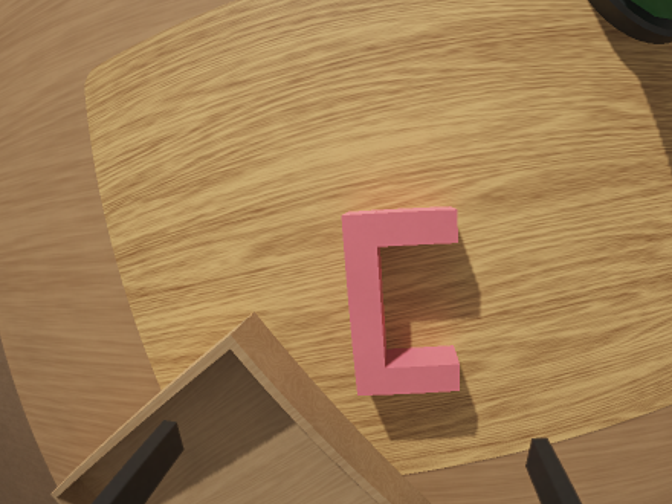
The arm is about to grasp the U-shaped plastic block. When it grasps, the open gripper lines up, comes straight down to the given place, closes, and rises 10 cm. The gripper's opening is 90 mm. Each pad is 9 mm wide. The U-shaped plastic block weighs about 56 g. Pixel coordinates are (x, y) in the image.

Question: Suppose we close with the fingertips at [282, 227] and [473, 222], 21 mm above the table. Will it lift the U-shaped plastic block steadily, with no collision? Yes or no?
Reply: Yes
